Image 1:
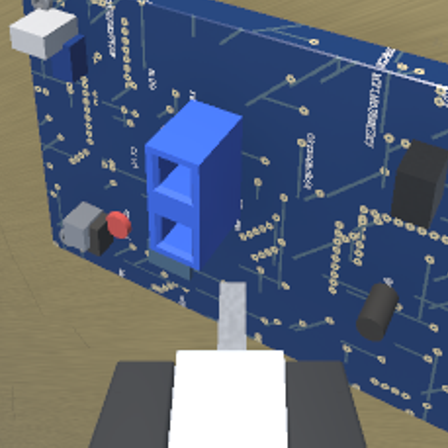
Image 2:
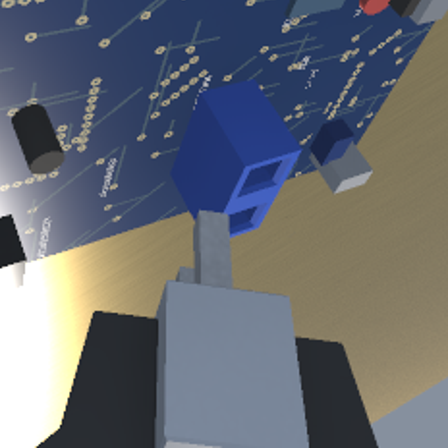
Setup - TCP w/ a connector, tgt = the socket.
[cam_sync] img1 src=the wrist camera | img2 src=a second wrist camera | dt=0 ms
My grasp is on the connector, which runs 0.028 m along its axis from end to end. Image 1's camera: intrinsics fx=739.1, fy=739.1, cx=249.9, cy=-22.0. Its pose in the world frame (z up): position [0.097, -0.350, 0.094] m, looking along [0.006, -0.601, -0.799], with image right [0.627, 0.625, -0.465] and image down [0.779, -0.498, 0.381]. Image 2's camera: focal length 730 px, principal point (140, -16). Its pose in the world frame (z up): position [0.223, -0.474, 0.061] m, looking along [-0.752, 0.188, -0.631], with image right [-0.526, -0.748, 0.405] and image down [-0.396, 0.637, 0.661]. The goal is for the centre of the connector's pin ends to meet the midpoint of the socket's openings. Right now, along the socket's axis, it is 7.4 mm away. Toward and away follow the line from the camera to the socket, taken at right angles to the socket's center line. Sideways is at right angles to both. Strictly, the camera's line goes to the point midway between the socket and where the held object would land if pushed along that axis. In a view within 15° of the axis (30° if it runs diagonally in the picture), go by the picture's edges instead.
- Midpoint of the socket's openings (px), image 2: (252, 200)
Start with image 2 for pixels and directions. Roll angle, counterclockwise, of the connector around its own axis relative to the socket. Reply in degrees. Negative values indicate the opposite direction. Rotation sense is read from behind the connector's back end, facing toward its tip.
0
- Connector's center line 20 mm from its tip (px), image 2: (204, 415)
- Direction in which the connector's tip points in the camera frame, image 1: [0.00, -0.52, 0.85]
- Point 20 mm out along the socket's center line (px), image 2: (328, 328)
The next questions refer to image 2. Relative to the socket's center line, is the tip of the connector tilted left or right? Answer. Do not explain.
Right
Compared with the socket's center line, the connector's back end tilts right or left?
Left
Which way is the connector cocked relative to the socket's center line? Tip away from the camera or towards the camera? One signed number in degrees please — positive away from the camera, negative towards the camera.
19
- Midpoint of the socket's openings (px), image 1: (173, 209)
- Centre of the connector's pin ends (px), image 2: (200, 249)
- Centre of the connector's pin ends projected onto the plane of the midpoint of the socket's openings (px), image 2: (175, 200)
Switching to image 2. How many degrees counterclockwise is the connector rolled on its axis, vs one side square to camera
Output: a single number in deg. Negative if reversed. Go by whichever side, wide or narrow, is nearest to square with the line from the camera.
-13
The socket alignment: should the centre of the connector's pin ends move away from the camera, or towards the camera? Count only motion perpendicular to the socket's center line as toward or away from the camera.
Away
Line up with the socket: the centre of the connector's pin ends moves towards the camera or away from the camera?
Away
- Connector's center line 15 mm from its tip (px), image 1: (231, 424)
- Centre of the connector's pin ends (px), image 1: (233, 317)
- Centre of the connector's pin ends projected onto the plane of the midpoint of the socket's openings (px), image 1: (256, 281)
